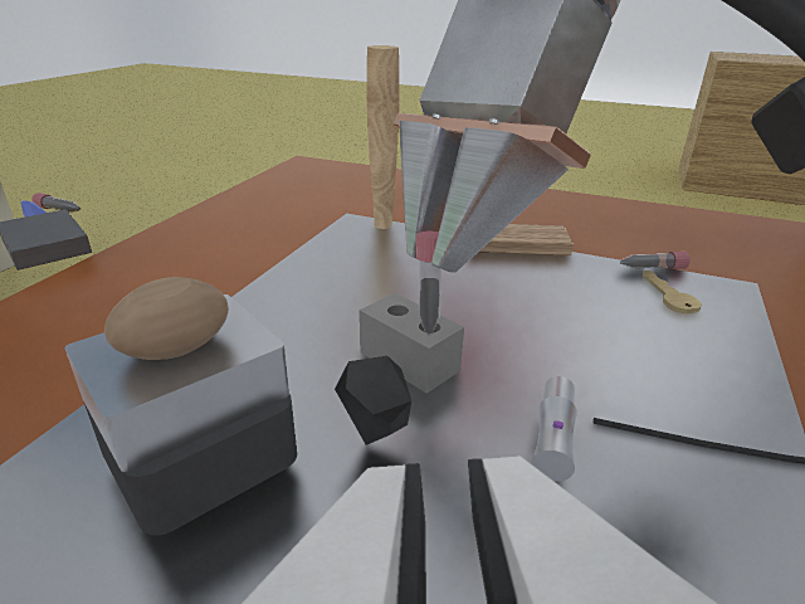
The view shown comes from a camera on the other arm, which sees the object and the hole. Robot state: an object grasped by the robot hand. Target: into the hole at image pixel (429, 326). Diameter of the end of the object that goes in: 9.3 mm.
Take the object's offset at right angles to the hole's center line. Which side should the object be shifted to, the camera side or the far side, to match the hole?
The far side, 13.0 mm.
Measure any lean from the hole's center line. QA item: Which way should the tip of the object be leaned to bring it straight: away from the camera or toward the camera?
The tip should be leaned 8.0° away from the camera.
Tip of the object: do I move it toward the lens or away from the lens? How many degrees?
Away from the lens, 8.0°
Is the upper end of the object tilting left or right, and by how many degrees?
Left, 1.7 degrees
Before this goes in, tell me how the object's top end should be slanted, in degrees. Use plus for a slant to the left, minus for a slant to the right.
-1.7°
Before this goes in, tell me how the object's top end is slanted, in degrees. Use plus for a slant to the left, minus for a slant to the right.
+1.7°
